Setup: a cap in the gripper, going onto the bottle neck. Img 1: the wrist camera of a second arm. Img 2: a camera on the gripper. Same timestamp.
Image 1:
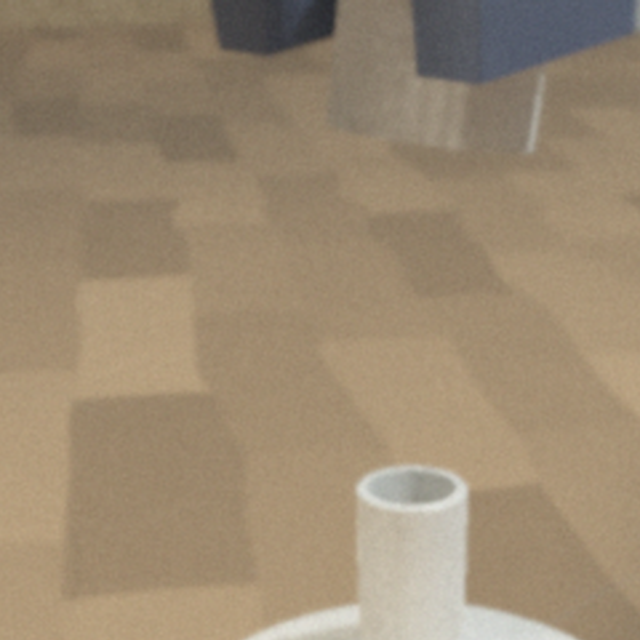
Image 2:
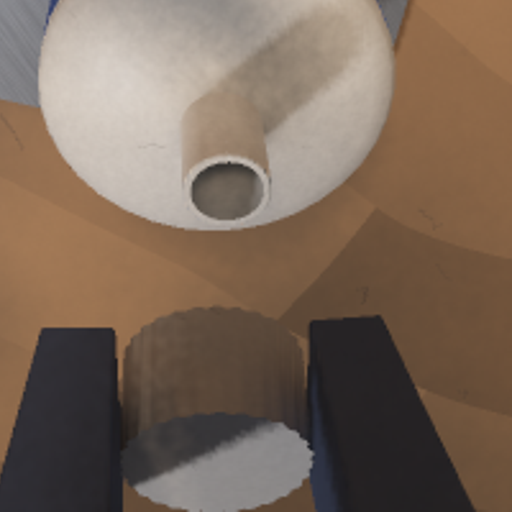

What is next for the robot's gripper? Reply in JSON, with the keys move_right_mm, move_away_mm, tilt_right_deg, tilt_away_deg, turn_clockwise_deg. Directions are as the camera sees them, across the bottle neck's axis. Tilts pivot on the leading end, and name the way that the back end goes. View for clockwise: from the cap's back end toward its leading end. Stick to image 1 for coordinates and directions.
{"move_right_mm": -1.3, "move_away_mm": 2.6, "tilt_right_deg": -7, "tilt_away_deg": -6, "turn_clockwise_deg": 0}
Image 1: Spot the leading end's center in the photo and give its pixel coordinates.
(429, 136)
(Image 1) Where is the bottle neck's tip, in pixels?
(411, 487)
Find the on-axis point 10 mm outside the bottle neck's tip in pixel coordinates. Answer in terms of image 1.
(412, 383)
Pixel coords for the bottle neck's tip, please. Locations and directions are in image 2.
(227, 191)
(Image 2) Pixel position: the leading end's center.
(213, 361)
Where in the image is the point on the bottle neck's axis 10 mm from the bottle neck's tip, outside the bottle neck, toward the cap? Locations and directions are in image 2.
(231, 241)
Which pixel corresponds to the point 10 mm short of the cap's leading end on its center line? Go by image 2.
(215, 444)
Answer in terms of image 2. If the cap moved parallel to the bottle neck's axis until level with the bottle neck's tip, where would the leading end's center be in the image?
(202, 186)
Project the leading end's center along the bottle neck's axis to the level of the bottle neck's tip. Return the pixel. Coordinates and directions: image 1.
(425, 498)
